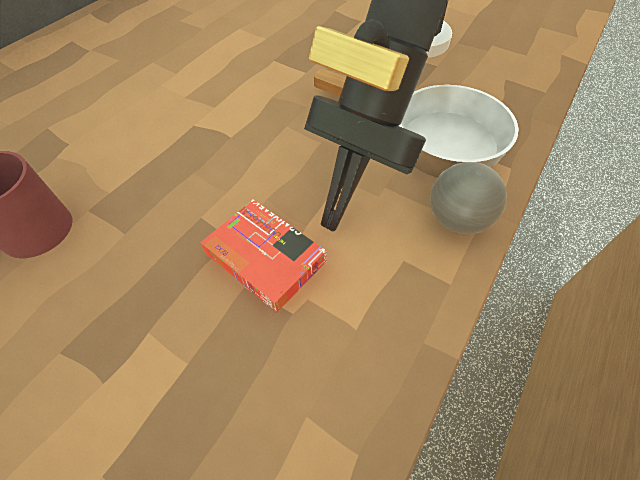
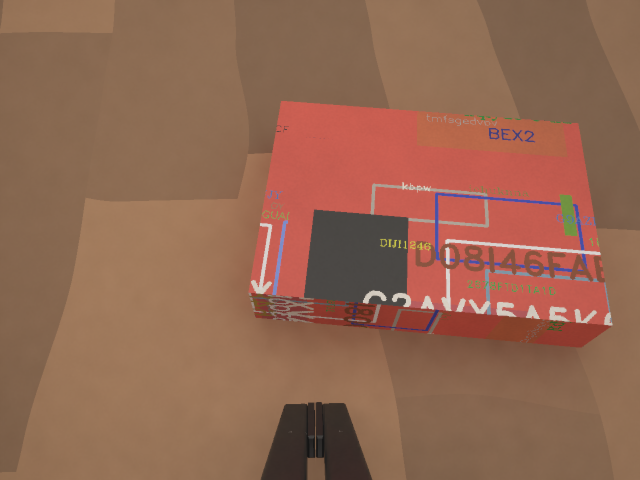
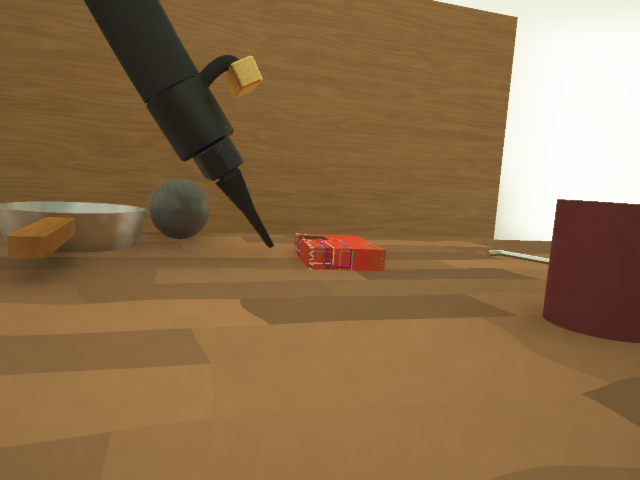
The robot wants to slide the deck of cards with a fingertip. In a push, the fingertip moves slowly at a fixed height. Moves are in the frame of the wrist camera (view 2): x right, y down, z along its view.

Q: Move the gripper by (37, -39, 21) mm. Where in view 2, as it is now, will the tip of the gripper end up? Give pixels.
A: (437, 261)

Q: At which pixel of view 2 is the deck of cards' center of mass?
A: (422, 217)

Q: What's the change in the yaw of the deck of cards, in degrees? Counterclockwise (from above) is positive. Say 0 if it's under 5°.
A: 13

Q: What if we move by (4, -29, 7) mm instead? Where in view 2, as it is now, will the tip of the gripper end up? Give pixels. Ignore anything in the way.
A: (328, 298)
